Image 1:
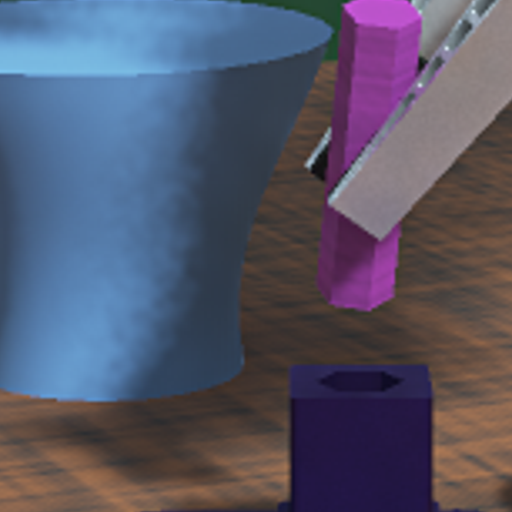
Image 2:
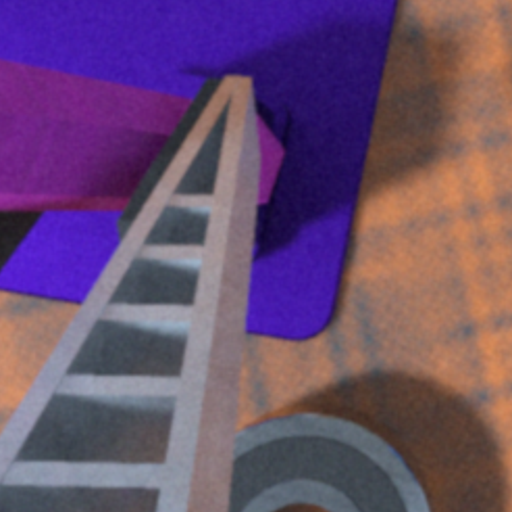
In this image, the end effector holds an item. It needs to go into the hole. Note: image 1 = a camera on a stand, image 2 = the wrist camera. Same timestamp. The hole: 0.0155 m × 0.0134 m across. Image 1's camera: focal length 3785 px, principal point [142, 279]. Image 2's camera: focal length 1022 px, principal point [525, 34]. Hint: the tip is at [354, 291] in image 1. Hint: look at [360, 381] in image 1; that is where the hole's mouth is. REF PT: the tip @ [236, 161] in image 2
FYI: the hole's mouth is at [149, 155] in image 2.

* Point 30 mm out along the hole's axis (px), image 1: [359, 212]
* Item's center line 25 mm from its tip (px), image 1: [366, 166]
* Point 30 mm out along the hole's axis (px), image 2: [73, 130]
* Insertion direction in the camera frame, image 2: [-0.07, 0.21, 0.98]
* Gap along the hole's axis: 12.4 mm
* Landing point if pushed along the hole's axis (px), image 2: [254, 169]
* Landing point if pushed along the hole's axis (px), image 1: [354, 359]
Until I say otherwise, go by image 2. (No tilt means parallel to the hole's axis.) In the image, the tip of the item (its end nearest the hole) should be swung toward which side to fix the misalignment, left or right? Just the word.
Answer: left
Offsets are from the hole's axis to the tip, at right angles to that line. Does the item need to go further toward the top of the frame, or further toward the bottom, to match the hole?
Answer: Further toward the top
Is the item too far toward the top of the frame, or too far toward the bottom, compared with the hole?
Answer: Too far toward the bottom
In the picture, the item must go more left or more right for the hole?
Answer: More left
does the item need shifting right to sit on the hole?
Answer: no
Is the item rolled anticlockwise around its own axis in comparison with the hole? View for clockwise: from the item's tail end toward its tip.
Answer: No
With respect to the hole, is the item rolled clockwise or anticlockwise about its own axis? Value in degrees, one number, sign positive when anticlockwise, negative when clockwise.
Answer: -9
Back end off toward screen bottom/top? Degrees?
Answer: Toward screen bottom, 2°
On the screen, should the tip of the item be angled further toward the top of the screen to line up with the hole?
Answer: No
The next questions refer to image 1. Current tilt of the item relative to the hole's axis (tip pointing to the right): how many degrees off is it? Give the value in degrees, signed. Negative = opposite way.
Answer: -5
